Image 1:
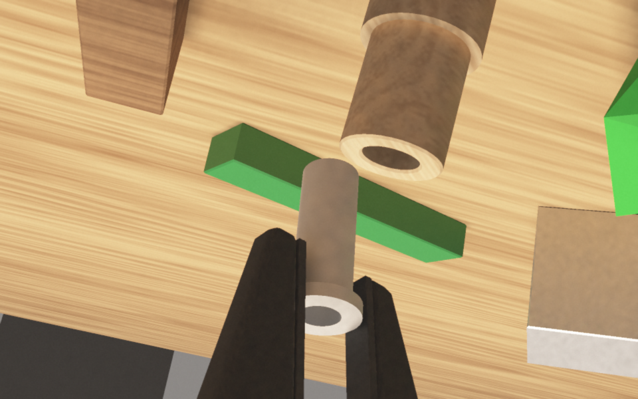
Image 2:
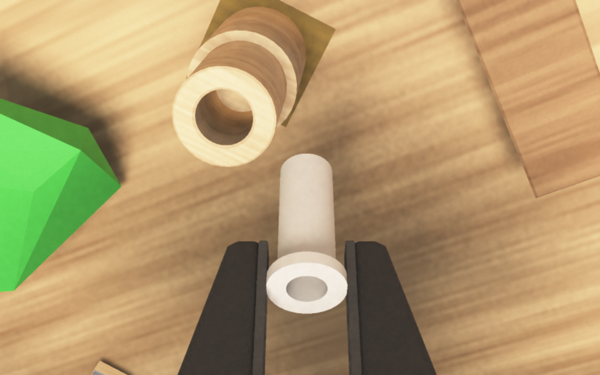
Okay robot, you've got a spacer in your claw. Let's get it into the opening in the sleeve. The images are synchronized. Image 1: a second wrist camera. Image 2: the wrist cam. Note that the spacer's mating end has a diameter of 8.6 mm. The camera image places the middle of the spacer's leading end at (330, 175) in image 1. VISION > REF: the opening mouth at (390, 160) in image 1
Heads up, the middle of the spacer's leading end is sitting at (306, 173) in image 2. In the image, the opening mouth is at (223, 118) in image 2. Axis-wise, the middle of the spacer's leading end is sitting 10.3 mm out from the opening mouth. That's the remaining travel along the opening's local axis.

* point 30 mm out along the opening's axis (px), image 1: (345, 326)
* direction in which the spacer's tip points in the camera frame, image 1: [0.07, -0.81, 0.58]
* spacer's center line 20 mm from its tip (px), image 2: (306, 266)
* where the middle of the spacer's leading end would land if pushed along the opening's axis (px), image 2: (309, 152)
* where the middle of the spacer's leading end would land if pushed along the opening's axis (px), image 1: (348, 116)

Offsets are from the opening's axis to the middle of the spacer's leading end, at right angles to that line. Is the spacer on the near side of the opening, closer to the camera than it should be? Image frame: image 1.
Yes

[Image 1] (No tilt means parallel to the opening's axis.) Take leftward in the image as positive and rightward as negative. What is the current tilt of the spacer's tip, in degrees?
9.9°

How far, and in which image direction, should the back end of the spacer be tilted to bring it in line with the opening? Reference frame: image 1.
9.9° to the left

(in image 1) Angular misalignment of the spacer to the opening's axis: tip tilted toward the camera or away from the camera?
away

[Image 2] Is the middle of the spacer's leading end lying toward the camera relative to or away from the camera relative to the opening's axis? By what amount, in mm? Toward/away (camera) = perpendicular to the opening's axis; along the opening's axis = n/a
away, 0.5 mm

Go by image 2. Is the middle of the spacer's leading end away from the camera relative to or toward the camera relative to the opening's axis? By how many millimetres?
away, 0.5 mm
